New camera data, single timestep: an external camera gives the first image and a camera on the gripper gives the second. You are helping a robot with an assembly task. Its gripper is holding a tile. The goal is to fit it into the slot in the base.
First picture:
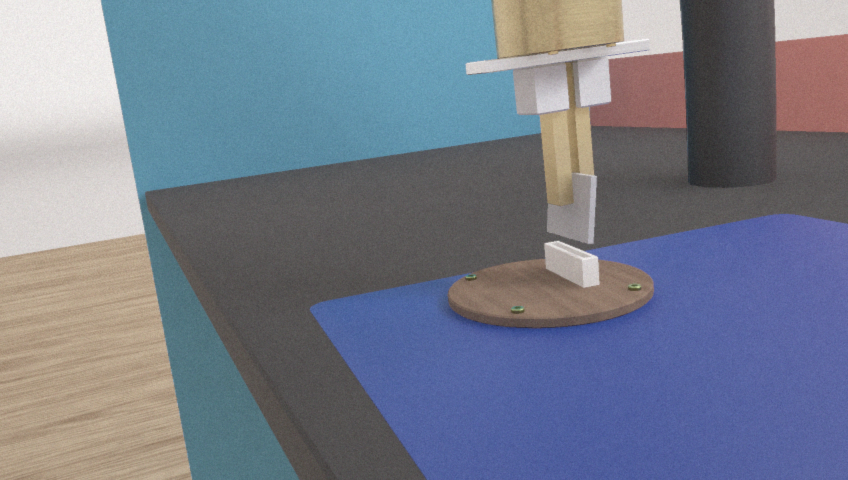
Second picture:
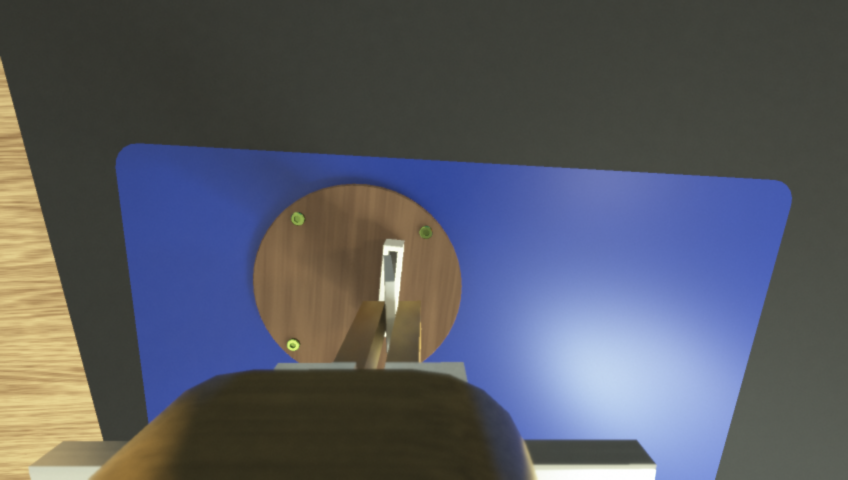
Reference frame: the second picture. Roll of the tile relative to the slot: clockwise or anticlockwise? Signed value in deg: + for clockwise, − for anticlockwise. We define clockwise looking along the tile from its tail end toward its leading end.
-6.8
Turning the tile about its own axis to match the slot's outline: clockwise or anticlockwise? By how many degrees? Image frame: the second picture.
6.8° clockwise
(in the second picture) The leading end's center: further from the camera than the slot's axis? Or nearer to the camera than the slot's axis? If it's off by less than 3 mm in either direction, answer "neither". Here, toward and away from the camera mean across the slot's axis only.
neither
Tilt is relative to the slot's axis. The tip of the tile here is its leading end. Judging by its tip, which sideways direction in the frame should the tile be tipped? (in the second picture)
Right
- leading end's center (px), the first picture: (569,237)
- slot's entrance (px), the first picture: (569,249)
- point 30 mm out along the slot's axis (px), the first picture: (566,196)
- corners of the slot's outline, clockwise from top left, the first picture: (549,243), (556,242), (591,256), (583,257)
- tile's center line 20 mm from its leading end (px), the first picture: (570,201)
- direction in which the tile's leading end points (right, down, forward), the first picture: [0.00, 0.98, 0.19]
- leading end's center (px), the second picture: (388,297)
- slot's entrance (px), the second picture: (388,292)
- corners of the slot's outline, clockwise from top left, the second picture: (388,250), (397,251), (389,332), (380,332)
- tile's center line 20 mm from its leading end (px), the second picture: (389,316)
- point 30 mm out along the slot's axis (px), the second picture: (382,320)
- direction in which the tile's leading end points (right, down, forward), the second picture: [-0.14, -0.21, 0.97]
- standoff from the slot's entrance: 6.8 mm
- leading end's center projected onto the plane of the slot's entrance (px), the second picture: (389,292)
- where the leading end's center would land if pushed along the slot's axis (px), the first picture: (569,249)
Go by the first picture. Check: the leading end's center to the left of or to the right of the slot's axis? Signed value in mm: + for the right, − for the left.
0.0
